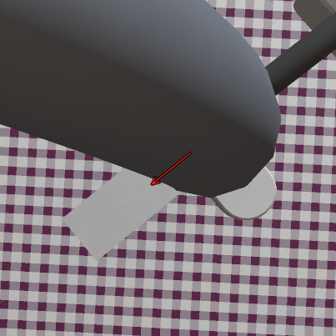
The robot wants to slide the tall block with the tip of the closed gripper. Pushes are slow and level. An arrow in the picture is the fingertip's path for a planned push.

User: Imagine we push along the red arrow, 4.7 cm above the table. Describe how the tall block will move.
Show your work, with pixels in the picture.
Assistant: The push goes from (190, 152) to (152, 183).
In the picture, it goes mostly left.
The center of mass is at (123, 204).
The push's line passes through the center of mass.
Pushing left, through the center of mass, slides it with almost no turn.
Answer: It slides along with almost no turn.
